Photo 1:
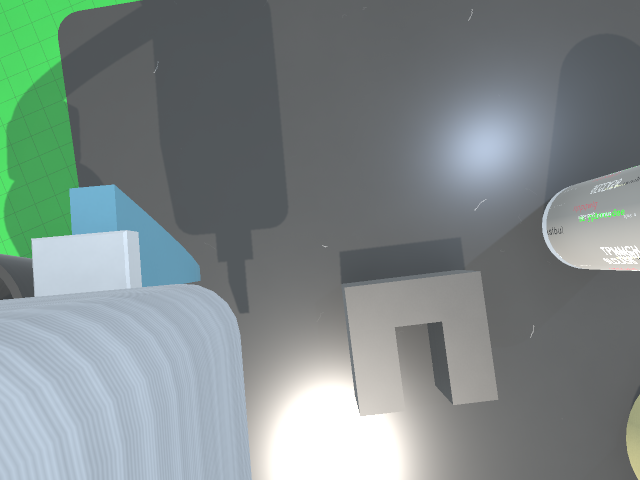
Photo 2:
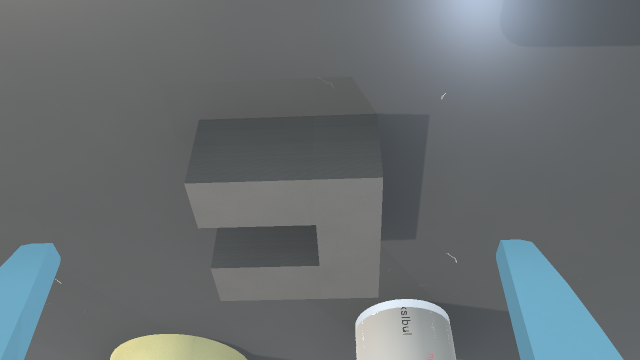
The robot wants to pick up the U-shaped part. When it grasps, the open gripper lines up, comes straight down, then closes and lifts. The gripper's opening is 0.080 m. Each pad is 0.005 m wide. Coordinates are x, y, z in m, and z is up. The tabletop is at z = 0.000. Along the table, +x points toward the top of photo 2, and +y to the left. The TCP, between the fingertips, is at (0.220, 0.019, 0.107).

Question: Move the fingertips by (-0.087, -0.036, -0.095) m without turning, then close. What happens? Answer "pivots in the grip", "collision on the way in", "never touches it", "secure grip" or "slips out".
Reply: secure grip

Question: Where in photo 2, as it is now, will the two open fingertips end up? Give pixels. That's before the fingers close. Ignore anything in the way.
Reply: (291, 193) and (491, 191)

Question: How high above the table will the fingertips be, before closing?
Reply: 0.013 m
